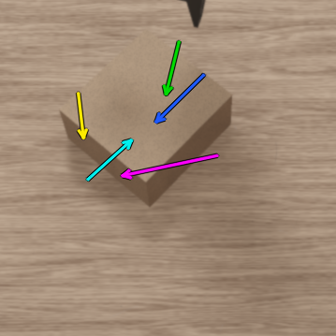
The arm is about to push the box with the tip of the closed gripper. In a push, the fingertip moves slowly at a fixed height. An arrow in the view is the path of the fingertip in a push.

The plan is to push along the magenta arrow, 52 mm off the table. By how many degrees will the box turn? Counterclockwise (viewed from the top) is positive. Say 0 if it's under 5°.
-21
